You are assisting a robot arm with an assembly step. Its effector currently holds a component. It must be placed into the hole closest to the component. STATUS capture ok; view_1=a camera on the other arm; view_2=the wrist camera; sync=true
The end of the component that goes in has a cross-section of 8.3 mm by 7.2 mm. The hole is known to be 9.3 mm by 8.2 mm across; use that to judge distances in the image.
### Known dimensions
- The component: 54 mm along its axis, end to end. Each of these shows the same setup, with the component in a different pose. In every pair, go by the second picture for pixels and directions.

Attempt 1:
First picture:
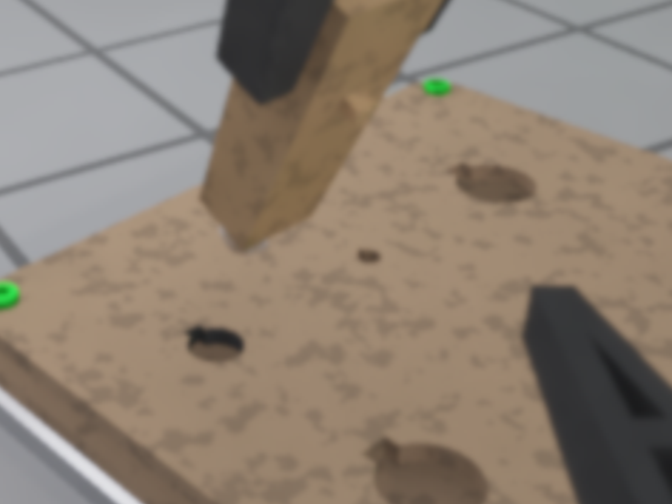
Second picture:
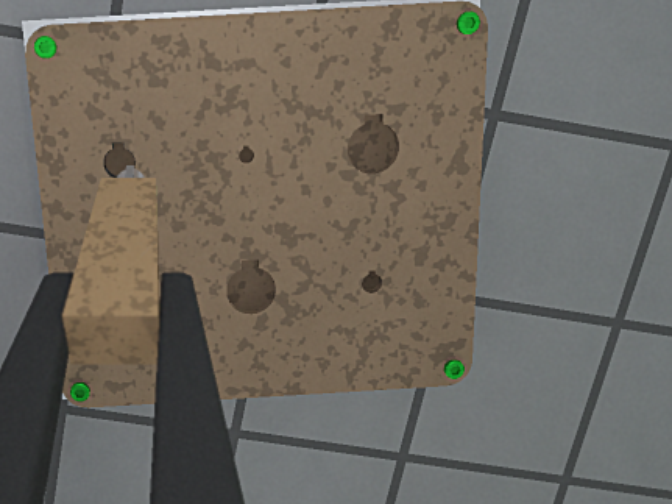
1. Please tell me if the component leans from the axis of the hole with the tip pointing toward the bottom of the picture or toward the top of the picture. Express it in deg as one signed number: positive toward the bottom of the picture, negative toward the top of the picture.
-25.8
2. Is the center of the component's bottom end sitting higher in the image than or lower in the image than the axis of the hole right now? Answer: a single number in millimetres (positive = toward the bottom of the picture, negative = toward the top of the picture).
1.2
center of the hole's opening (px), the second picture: (119, 163)
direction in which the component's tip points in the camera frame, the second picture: [0.01, -0.65, 0.76]

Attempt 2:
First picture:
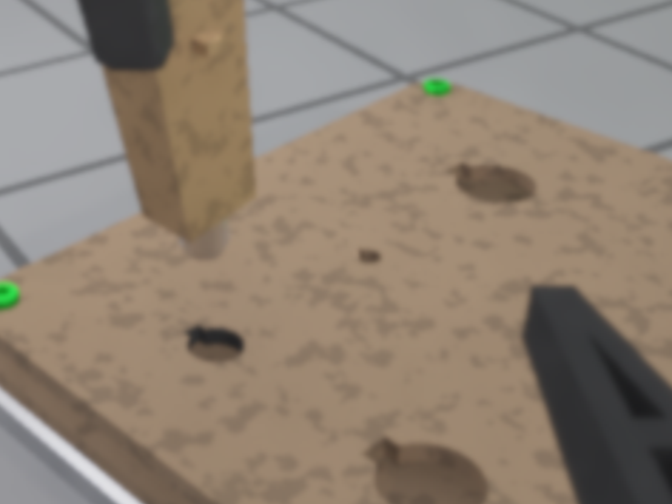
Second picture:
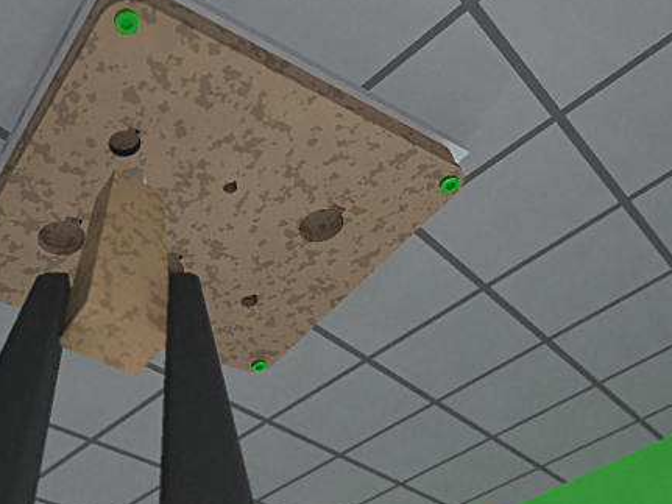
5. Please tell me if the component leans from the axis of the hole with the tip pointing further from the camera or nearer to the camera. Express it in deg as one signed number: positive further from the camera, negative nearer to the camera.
5.0
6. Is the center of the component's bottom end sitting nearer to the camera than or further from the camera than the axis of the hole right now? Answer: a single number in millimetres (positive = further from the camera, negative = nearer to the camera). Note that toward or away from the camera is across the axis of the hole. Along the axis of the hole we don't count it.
-1.3
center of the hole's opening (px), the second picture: (124, 143)
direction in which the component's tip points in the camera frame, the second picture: [0.01, -0.65, 0.76]

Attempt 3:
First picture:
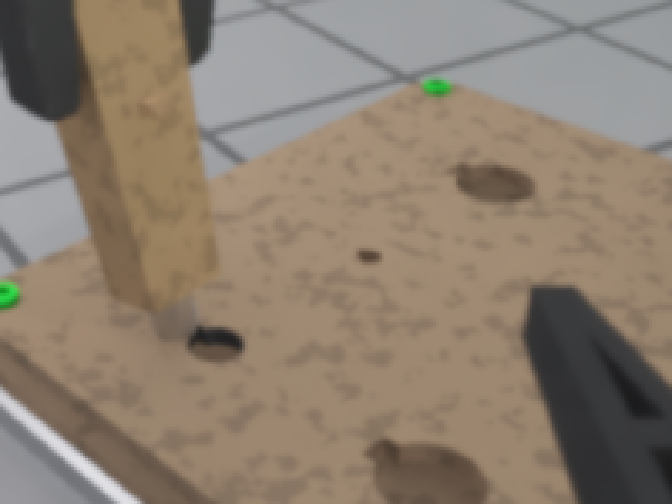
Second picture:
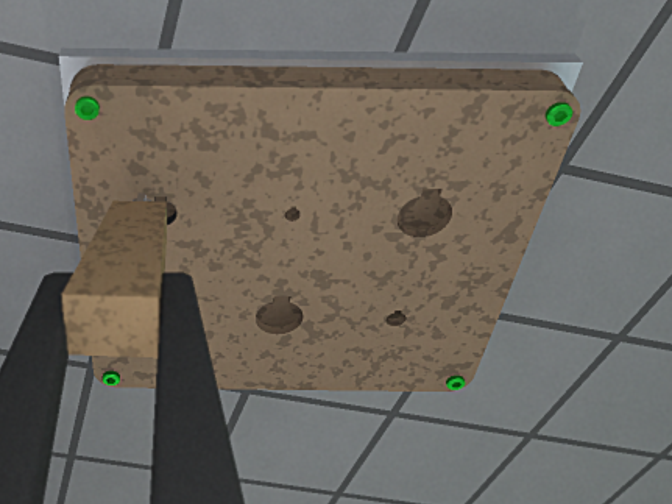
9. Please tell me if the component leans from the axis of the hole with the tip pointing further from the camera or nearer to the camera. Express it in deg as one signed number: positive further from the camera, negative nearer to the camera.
12.4
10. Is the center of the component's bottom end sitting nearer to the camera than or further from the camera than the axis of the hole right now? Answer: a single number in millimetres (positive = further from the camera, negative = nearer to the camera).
-3.2
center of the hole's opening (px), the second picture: (160, 213)
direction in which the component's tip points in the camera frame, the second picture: [0.06, -0.47, 0.88]

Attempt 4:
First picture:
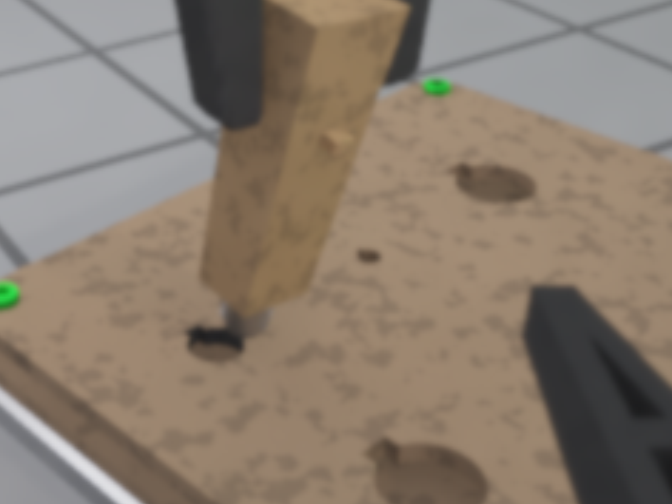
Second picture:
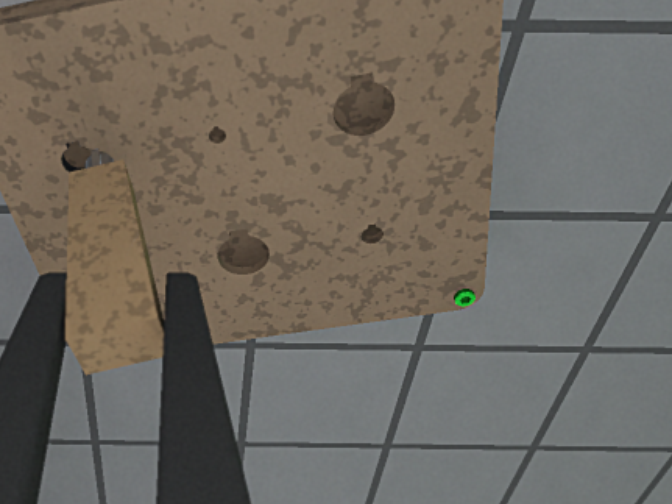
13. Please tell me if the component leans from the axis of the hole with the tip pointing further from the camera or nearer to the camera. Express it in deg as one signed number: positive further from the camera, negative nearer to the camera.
-6.0
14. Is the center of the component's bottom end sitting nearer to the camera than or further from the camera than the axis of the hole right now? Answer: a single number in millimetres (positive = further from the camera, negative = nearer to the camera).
-2.1
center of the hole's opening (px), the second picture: (78, 161)
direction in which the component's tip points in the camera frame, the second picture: [-0.15, -0.75, 0.65]

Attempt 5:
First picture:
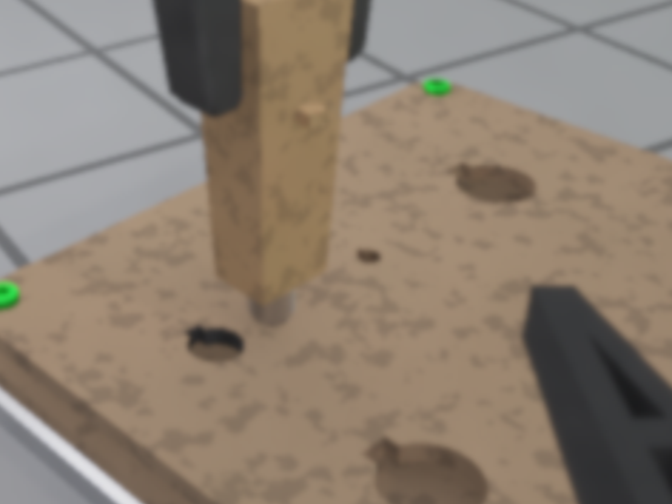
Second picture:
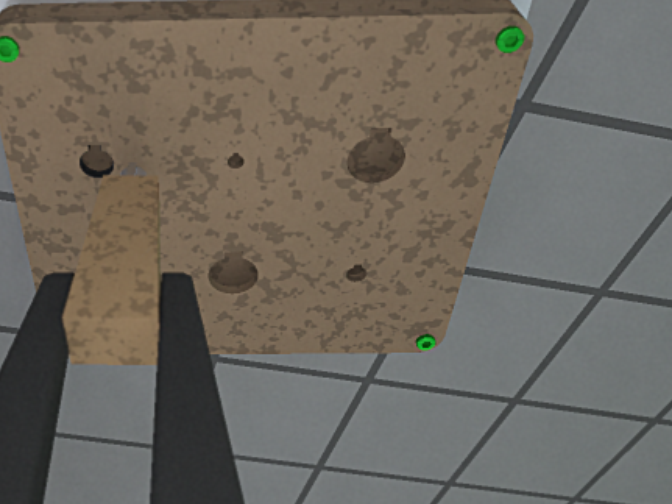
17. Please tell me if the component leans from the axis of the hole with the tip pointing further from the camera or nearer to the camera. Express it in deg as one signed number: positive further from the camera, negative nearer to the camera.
-1.0
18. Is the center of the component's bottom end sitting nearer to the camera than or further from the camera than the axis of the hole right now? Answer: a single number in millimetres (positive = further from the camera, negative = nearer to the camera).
0.1
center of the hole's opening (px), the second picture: (96, 163)
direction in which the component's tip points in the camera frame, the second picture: [0.02, -0.67, 0.74]

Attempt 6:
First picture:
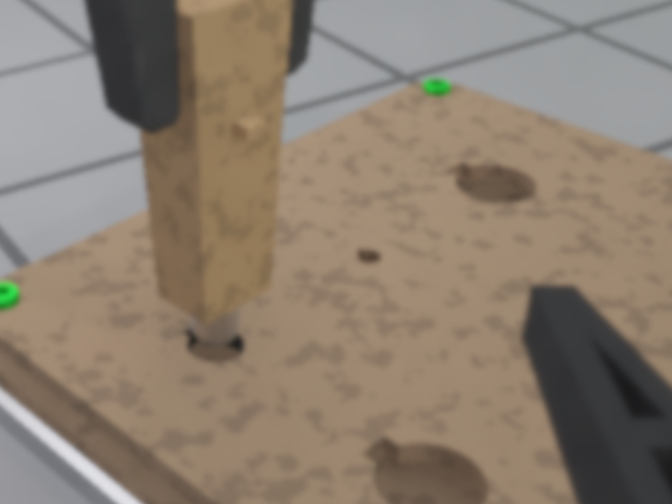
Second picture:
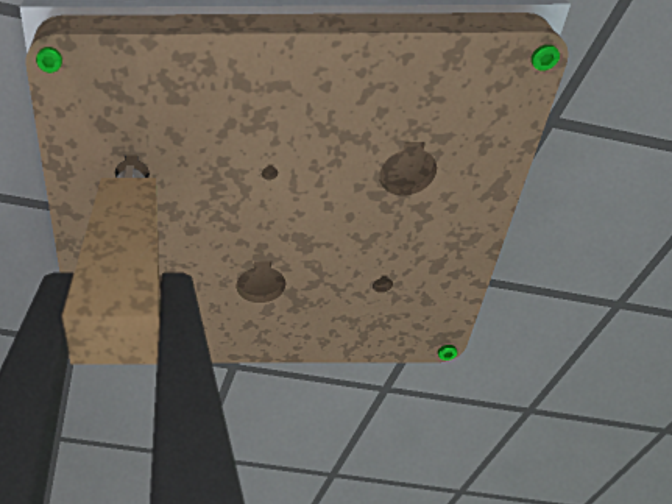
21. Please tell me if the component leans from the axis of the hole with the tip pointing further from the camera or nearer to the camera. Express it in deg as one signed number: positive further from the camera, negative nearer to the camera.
0.0
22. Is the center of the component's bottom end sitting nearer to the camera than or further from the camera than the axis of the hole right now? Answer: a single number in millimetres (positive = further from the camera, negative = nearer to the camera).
0.0
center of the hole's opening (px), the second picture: (132, 173)
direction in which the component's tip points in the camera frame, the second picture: [0.01, -0.65, 0.76]
